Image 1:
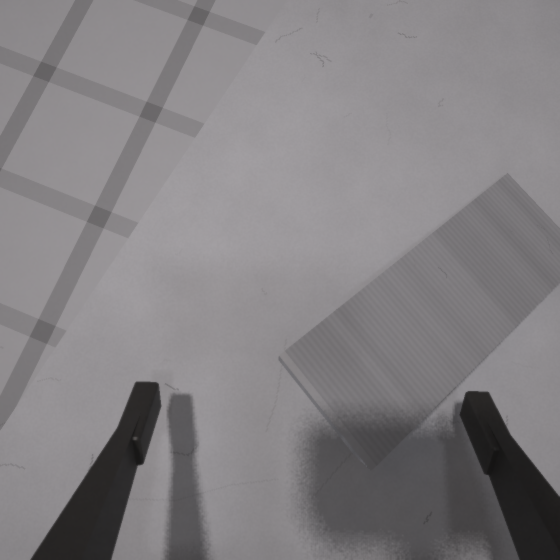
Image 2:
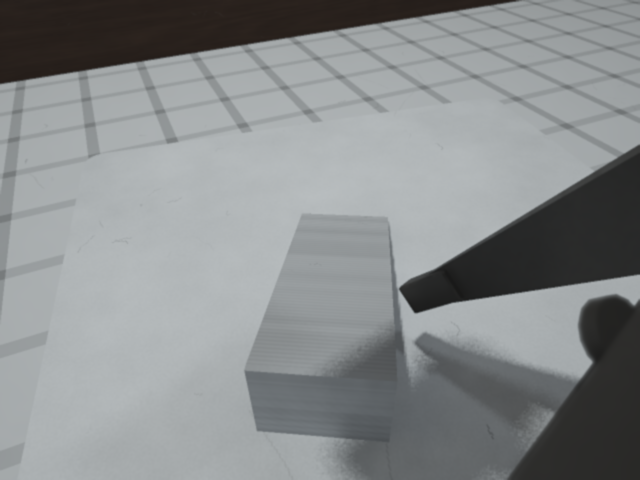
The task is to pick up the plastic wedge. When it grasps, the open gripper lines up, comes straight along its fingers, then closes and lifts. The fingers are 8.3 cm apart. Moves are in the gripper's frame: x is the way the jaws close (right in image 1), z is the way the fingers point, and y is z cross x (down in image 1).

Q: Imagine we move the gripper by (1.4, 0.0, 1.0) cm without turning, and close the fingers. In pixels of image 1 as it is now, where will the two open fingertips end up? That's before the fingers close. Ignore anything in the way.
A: (214, 372) and (498, 380)

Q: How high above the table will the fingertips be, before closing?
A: 1.7 cm

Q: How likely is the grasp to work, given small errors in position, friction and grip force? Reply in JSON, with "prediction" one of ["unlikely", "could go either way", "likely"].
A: {"prediction": "unlikely"}
